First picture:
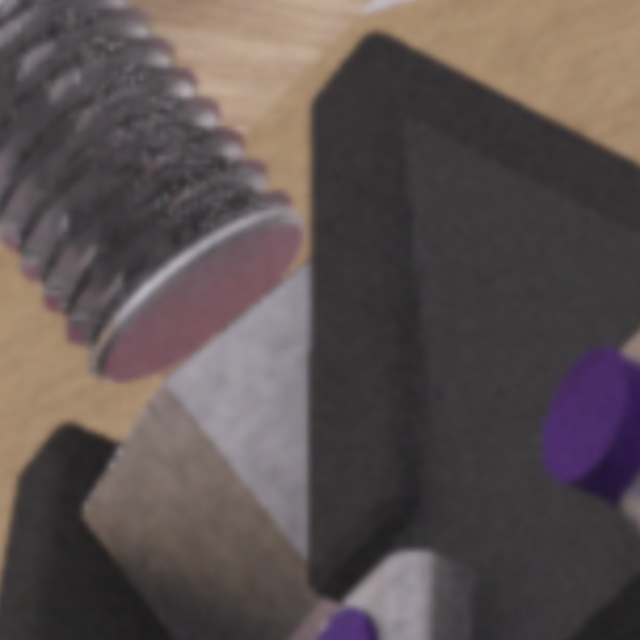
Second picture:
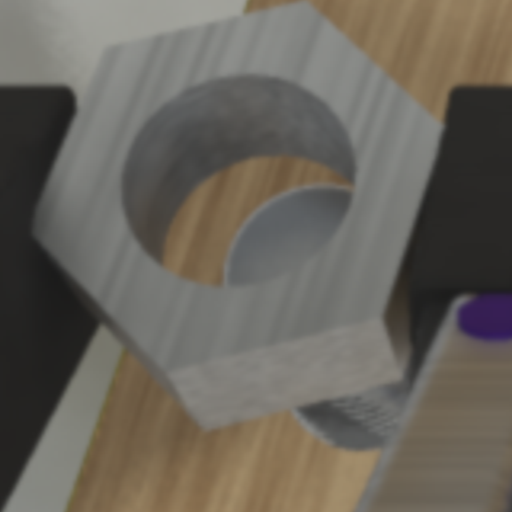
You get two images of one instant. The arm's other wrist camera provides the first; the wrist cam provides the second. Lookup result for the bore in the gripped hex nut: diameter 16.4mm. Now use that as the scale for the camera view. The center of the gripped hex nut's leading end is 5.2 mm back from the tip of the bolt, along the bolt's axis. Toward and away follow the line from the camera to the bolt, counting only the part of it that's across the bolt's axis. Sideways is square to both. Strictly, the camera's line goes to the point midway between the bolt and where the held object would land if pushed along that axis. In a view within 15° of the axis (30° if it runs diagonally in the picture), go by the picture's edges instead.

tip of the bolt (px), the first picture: (207, 303)
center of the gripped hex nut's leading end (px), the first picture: (283, 341)
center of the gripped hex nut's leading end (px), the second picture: (270, 252)
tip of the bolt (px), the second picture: (319, 272)
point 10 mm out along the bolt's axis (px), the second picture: (300, 231)
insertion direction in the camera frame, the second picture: [0.00, 0.35, 0.94]
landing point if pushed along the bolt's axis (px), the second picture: (281, 273)
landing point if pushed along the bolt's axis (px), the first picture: (232, 272)
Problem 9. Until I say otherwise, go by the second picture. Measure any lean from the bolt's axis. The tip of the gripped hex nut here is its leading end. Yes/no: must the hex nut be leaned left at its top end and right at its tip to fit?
yes
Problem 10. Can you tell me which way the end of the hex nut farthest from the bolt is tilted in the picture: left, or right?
Right
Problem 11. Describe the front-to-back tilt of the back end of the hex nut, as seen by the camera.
Leaning away from the camera
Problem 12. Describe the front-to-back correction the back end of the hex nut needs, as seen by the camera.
Leaning toward the camera
